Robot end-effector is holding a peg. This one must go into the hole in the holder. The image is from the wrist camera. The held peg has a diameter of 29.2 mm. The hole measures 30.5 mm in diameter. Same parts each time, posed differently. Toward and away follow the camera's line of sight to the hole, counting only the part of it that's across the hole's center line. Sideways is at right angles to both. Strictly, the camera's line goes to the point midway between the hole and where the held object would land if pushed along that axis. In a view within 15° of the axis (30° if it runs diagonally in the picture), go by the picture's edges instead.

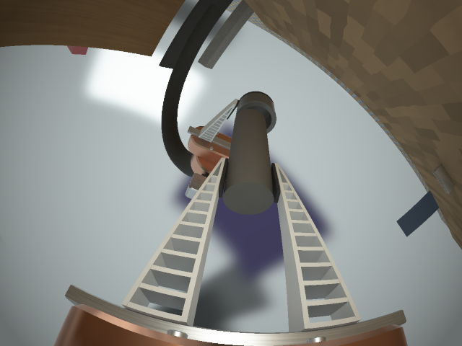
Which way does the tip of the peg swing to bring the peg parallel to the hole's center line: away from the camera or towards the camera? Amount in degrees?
3.1 degrees towards
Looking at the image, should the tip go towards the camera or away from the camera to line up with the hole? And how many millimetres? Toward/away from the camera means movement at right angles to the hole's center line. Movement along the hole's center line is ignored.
0.4 mm away
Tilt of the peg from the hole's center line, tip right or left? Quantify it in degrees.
0.9 degrees left
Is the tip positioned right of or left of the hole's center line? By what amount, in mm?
5.6 mm left
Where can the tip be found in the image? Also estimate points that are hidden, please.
(250, 122)

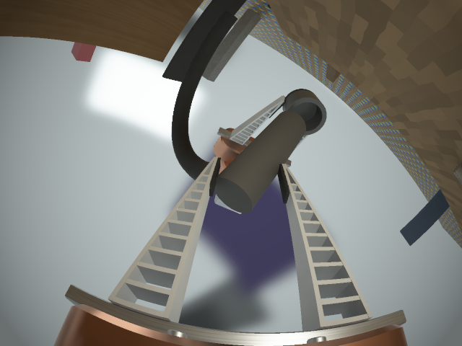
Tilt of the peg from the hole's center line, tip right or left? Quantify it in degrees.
28.2 degrees right
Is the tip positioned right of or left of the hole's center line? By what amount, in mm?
17.0 mm left
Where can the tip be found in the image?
(290, 125)

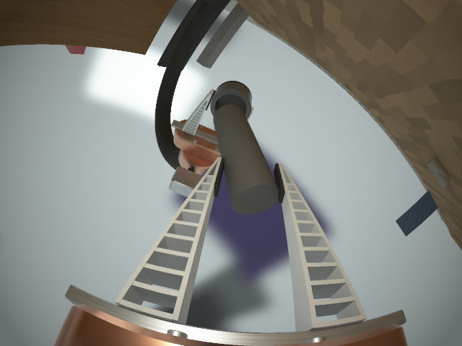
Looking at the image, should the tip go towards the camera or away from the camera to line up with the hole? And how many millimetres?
4.5 mm towards
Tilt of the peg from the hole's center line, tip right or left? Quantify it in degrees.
16.1 degrees left
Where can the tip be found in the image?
(228, 118)

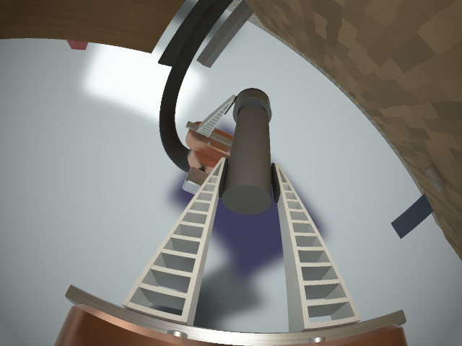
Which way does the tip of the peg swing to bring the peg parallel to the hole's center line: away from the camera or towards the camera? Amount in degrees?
0.2 degrees towards
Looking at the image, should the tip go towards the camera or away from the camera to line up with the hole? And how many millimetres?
4.7 mm away
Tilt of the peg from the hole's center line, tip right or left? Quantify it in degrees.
1.3 degrees right
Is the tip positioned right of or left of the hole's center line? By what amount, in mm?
0.8 mm right
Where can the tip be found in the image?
(253, 119)

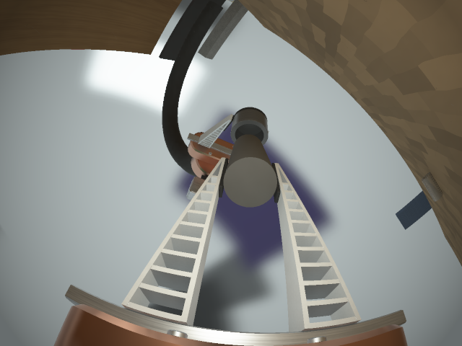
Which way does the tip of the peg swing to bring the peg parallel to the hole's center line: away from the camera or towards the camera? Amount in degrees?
30.6 degrees towards
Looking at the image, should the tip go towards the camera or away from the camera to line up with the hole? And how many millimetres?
2.4 mm towards
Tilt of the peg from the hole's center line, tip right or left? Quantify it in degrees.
1.5 degrees left
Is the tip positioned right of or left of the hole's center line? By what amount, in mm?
0.5 mm left
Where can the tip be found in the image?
(248, 148)

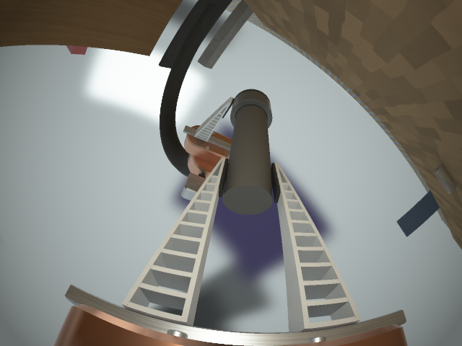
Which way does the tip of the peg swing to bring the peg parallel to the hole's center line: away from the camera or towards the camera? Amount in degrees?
0.0 degrees
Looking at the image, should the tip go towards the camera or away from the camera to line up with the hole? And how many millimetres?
0.0 mm
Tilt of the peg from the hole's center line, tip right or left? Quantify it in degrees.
0.0 degrees
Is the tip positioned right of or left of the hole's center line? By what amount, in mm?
0.0 mm
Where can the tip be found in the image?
(251, 119)

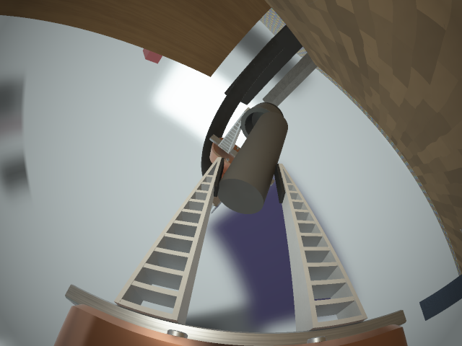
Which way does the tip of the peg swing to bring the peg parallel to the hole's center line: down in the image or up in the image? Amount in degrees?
8.3 degrees down
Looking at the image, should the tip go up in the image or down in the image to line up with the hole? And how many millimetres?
4.5 mm down
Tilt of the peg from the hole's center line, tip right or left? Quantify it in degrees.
4.0 degrees left
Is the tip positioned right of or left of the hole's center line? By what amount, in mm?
14.4 mm right
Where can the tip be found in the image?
(272, 126)

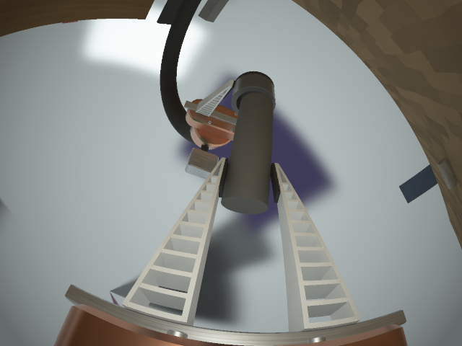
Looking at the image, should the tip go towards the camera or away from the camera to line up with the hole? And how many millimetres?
0.9 mm away
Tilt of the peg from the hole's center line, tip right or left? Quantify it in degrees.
2.8 degrees right
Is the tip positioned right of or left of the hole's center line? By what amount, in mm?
3.1 mm right
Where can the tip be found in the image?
(256, 105)
